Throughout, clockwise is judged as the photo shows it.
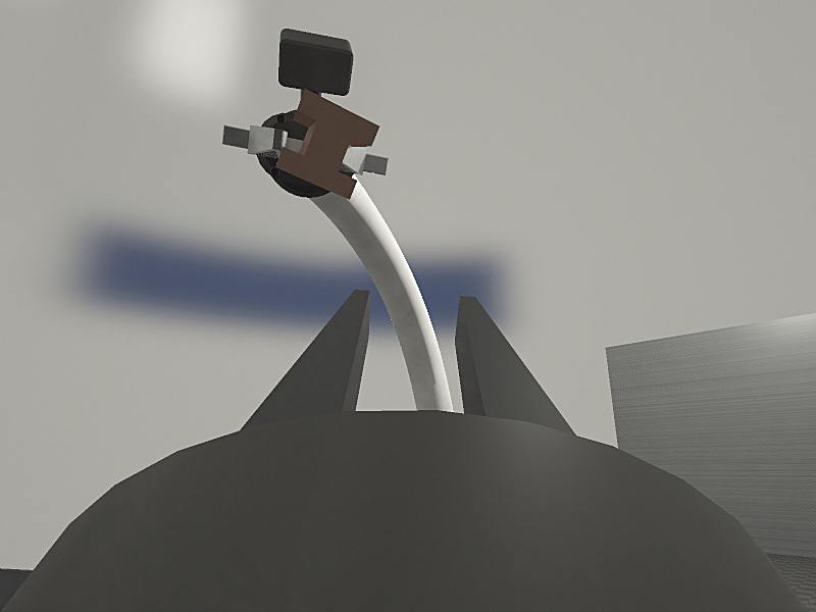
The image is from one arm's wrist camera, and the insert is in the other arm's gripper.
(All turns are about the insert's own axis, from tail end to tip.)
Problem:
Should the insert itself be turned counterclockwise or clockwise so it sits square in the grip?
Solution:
Counterclockwise
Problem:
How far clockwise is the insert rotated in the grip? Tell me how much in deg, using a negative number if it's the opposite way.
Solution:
14
